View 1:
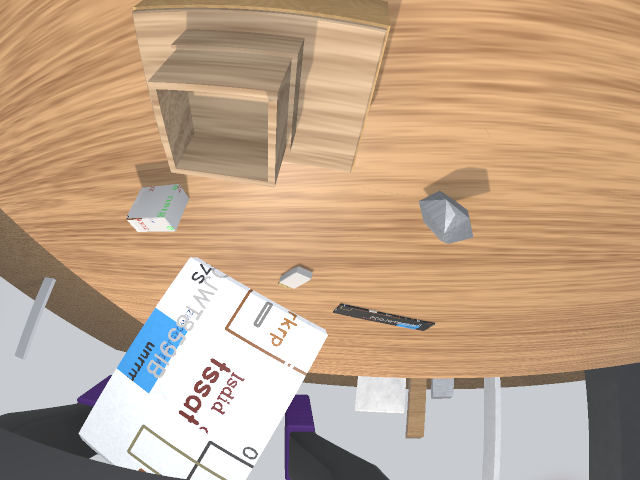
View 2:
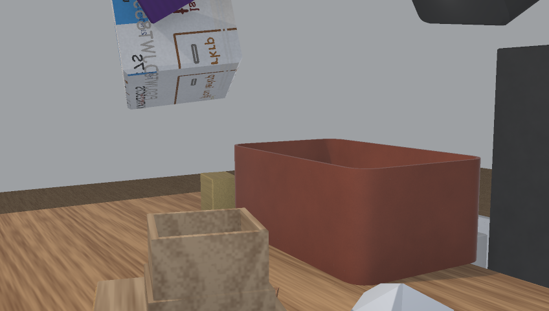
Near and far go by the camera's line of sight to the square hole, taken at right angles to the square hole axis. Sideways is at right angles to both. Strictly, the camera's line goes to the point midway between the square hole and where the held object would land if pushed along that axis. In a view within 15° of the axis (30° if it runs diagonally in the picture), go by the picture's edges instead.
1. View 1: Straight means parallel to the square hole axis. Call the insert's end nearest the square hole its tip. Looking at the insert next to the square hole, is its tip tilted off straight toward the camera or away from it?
Its tip is tilted off toward the camera.
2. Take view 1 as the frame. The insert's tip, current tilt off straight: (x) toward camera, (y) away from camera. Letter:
x
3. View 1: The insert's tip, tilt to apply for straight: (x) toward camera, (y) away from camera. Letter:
y
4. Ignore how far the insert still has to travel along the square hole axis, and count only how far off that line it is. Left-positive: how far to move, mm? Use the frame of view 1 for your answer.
31.4 mm
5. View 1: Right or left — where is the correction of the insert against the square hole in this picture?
Left
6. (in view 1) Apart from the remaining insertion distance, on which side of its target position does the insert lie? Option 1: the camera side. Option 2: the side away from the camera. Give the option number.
2
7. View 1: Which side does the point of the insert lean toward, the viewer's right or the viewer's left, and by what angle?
The viewer's right, 17°
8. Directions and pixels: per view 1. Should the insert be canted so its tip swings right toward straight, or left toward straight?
Left
